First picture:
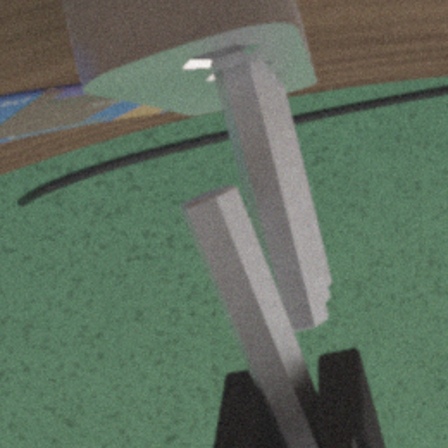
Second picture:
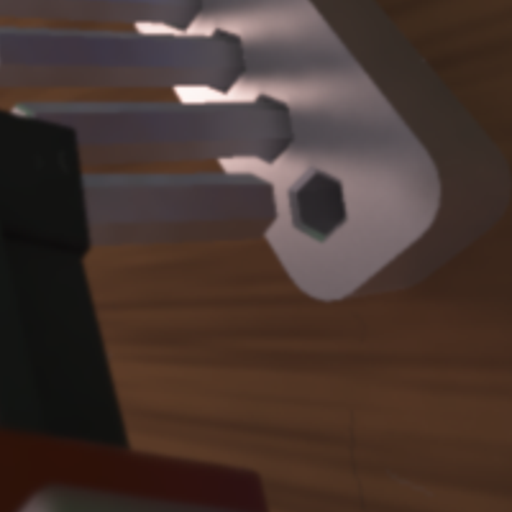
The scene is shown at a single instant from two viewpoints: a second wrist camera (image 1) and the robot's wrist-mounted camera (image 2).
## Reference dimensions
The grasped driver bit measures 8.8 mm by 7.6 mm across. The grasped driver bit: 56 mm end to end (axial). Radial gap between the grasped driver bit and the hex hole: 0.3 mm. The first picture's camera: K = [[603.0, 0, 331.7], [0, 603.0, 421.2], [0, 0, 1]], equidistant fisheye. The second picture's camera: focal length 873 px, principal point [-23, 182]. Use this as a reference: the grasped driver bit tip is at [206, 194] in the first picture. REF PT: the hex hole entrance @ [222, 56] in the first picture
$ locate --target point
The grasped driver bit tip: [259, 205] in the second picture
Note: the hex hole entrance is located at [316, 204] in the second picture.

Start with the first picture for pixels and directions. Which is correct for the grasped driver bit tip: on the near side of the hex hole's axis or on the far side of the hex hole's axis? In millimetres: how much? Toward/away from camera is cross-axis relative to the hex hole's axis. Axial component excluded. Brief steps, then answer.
The first picture: tip at [206, 194], hex hole at [222, 56]
The second picture: tip at [259, 205], hex hole at [316, 204]
Let g be the gap along the axis, d the offset away from the first picture's camera, and s the offset to the right in the first picture
s ≈ -6.9 mm
In the first picture it looks 18.1 mm out along the axis: 0.98 g + 0.21 d + 0.01 s = 18.1
In the second picture it looks -0.5 mm across the axis (down is positive): -0.93 d + 0.38 s = -0.5
Solving: g = 19.0 mm, d = -2.3 mm
Answer: 2.3 mm to the near side

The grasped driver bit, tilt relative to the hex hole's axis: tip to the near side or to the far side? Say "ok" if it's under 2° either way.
near side

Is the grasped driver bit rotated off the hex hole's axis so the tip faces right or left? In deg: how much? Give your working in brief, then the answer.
Tip at [206, 194]
30 mm back along its center line: [280, 375]
If it were straight, that would be at [261, 390]
The difference has a component of 21.9 px right
At about 6.55 px/mm, that's 21.9 / 6.55 = 3.3 mm
Its back end leans asin(3.3 / 30) = 6° that way, so its tip points left
Answer: 6° left
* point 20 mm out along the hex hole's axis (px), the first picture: [255, 187]
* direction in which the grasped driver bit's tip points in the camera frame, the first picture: [-0.31, -0.81, -0.50]
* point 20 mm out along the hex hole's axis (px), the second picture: [215, 213]
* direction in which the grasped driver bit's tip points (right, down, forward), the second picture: [0.94, -0.01, 0.34]
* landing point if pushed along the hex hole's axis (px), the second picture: [357, 197]
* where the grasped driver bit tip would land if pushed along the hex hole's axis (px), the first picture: [172, 66]
